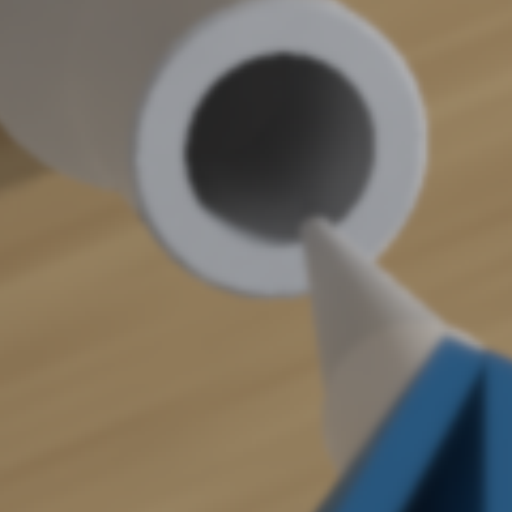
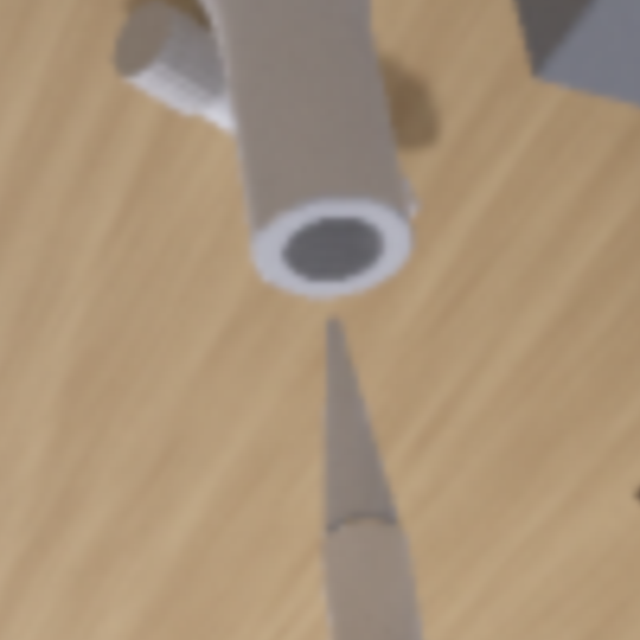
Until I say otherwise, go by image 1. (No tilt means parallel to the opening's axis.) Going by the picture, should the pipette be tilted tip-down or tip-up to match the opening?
tip-down

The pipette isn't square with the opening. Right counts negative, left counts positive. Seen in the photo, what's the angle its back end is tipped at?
2°

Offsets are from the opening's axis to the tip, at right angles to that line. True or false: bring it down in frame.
False
